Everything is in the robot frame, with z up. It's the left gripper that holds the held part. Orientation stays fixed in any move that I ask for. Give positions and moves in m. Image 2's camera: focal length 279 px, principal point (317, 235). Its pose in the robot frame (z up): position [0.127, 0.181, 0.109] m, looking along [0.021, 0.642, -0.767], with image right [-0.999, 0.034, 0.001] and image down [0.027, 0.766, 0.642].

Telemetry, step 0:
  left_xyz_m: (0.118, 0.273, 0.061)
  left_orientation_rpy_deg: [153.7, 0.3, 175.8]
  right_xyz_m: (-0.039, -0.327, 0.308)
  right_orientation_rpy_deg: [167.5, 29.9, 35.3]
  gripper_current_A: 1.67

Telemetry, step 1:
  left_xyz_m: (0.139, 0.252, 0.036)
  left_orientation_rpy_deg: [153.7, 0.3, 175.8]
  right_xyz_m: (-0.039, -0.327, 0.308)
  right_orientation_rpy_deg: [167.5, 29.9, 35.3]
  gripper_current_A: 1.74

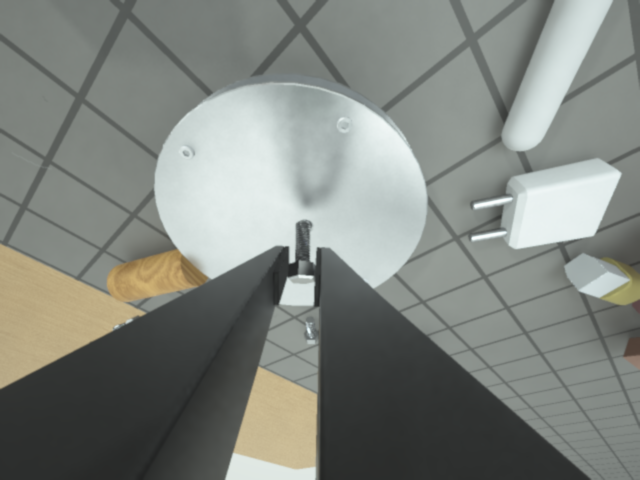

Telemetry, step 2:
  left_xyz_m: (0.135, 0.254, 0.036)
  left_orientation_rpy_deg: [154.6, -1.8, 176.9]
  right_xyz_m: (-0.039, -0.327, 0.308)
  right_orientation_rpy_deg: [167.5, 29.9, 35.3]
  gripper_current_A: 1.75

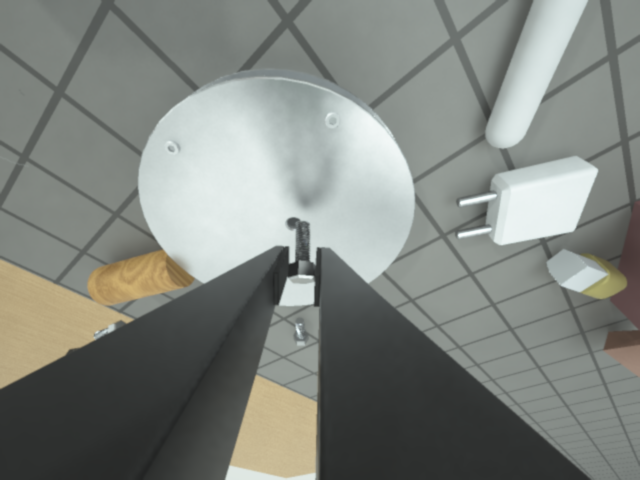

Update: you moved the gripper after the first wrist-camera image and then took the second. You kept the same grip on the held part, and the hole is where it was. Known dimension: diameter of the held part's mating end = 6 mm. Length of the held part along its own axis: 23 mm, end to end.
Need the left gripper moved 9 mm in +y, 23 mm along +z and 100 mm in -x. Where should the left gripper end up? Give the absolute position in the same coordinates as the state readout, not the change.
(0.035, 0.263, 0.059)
